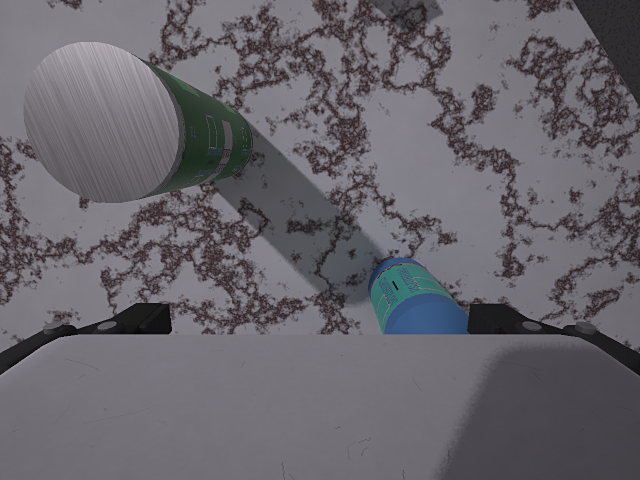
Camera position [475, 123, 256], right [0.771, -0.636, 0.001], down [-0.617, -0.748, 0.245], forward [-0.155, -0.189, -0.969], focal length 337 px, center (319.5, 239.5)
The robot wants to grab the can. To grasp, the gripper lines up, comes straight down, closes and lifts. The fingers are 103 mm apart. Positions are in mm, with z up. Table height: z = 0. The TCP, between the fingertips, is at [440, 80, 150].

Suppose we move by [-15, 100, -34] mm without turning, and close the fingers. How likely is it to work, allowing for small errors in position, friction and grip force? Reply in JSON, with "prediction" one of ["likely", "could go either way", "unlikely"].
{"prediction": "likely"}
